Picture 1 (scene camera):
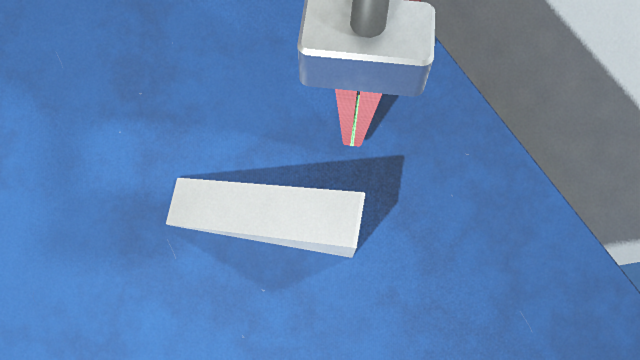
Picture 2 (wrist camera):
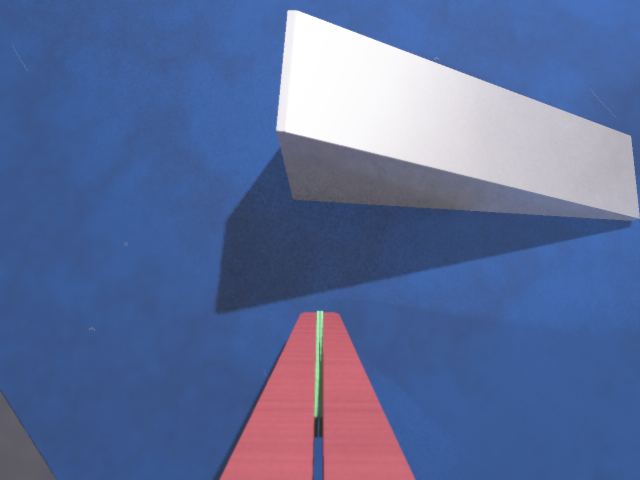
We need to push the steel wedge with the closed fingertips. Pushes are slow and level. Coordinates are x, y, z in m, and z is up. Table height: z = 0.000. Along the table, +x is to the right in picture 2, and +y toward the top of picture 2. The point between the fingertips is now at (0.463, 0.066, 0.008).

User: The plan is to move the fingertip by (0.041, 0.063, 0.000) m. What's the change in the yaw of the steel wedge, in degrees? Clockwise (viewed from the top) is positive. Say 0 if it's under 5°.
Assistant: 0
